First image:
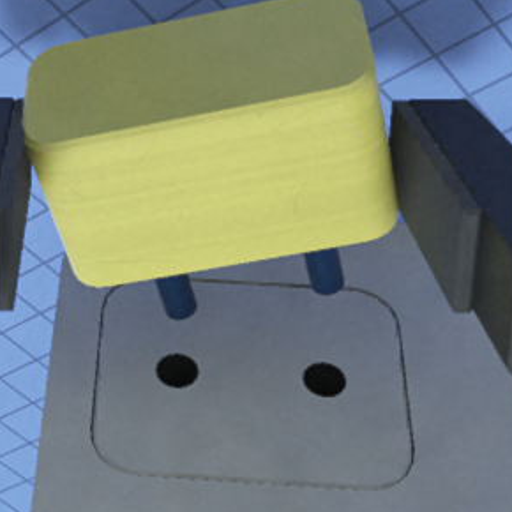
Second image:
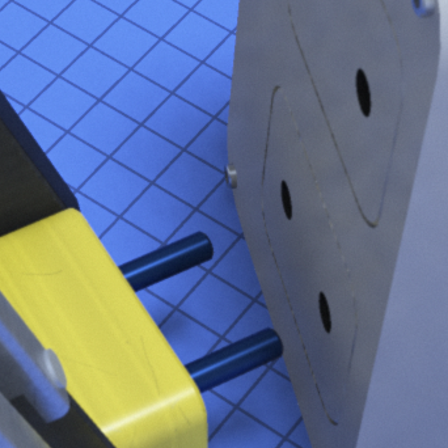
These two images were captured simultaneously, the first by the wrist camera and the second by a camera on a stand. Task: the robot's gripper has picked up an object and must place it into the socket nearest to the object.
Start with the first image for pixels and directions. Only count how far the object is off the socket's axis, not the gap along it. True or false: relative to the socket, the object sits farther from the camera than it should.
True
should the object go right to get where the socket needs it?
yes
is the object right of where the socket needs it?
no
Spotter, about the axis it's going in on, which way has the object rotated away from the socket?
Counterclockwise
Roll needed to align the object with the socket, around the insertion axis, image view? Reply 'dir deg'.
cw 4
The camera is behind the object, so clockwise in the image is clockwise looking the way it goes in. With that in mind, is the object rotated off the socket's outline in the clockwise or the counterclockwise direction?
It's rotated off in the counterclockwise direction.
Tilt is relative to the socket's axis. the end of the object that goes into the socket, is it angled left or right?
right
